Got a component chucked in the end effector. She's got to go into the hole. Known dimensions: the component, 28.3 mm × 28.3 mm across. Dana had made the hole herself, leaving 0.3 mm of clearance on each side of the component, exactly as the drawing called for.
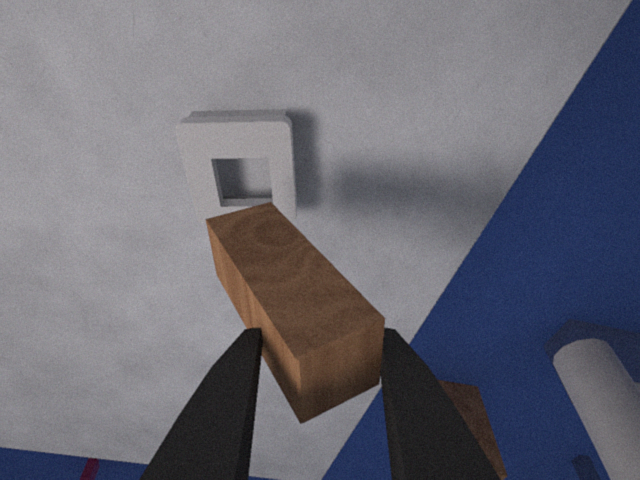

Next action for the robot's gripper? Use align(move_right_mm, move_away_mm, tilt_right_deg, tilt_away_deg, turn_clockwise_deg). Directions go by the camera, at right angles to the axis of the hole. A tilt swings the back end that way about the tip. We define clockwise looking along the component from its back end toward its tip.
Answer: align(-6.1, 3.2, -26, 15, -1)

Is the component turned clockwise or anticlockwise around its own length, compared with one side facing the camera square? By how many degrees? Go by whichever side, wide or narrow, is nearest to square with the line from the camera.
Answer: clockwise, 23°

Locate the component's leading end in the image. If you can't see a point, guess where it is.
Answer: (242, 238)

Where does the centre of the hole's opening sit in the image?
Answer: (243, 183)

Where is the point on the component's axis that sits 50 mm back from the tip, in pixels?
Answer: (293, 306)

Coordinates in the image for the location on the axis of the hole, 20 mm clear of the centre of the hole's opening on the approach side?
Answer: (237, 204)

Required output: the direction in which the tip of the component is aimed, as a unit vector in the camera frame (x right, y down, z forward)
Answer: [-0.48, -0.47, 0.74]

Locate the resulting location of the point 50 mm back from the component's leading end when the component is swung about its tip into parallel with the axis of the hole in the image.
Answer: (221, 329)

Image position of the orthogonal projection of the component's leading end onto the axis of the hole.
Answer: (227, 239)

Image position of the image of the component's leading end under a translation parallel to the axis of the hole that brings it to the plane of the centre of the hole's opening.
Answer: (256, 181)

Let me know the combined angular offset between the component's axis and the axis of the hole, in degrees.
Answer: 29°
